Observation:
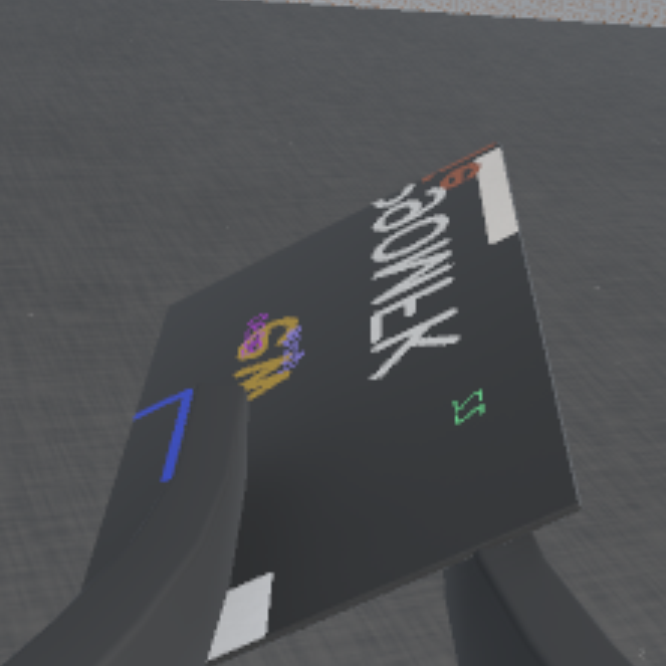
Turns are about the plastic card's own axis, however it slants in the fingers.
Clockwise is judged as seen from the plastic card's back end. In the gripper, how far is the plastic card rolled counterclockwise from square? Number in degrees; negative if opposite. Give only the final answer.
31
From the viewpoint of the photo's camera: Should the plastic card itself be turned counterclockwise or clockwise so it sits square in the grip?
Clockwise
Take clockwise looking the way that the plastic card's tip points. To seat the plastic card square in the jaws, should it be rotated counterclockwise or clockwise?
Clockwise
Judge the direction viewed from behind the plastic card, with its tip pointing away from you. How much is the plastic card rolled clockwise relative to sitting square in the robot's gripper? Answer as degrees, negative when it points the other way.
-31
